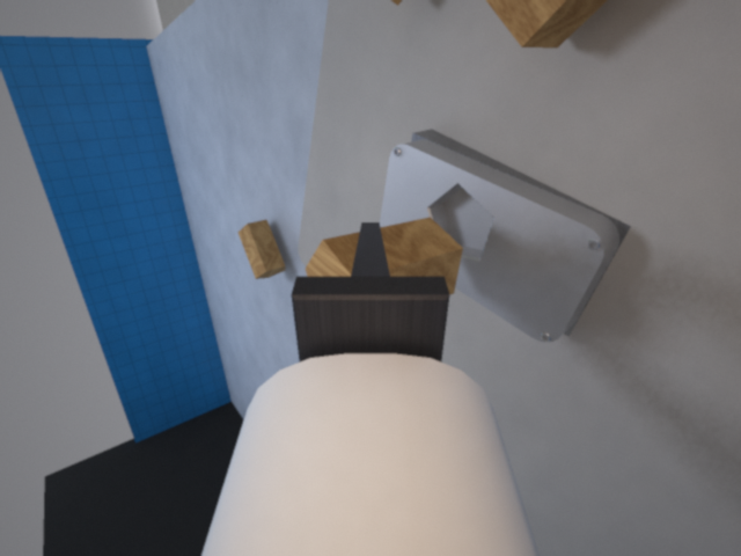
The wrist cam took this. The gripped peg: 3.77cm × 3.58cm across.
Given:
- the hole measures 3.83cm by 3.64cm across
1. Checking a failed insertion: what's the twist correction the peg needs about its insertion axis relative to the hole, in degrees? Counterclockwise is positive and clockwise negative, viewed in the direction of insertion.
-8°
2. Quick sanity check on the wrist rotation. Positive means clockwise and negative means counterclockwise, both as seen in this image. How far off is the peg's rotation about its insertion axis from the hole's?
-8°
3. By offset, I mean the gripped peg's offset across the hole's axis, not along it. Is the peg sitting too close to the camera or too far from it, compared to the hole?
Too far
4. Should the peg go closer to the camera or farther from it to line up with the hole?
Closer
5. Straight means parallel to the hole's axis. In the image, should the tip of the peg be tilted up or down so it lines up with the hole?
up
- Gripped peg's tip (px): (433, 258)
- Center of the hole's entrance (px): (458, 225)
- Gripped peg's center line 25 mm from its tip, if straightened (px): (398, 275)
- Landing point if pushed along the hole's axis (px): (461, 243)
